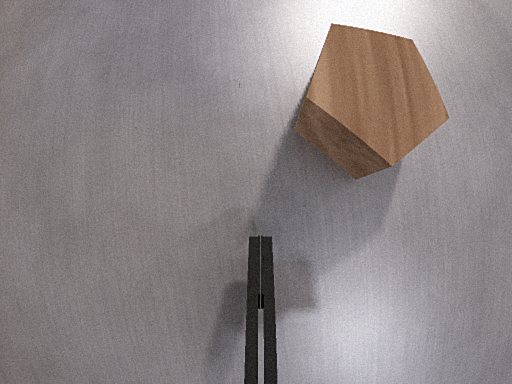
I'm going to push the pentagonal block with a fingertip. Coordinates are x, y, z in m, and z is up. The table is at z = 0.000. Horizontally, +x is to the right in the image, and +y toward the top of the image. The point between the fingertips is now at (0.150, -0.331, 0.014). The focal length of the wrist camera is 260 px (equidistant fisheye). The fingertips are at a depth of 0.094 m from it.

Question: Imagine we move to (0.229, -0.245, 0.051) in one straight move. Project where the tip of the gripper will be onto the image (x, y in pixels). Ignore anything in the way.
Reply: (458, 14)

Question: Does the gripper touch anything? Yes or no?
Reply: Yes
